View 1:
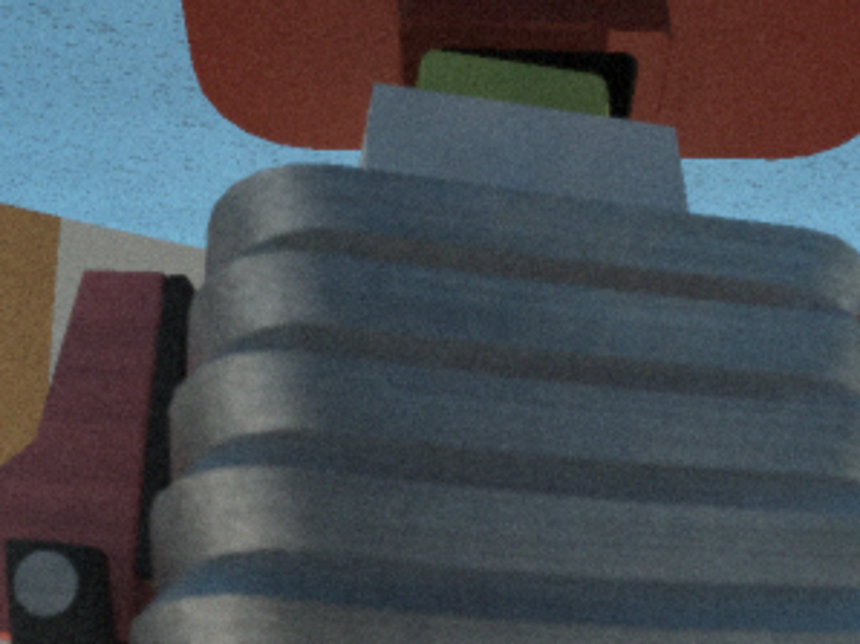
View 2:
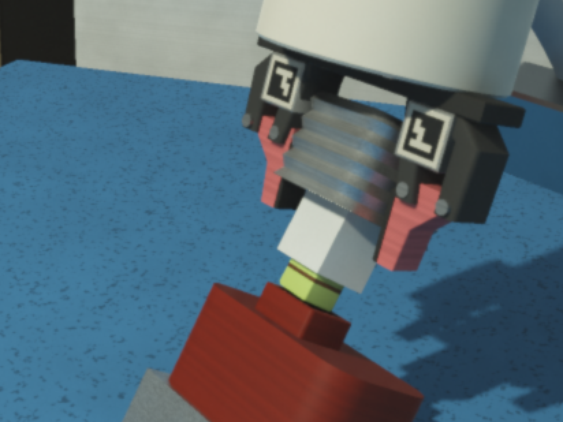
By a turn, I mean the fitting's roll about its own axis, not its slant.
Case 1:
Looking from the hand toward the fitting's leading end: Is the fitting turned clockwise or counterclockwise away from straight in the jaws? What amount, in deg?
clockwise, 11.3°

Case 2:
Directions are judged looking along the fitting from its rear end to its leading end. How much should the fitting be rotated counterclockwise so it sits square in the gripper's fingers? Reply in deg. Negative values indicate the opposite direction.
11.3
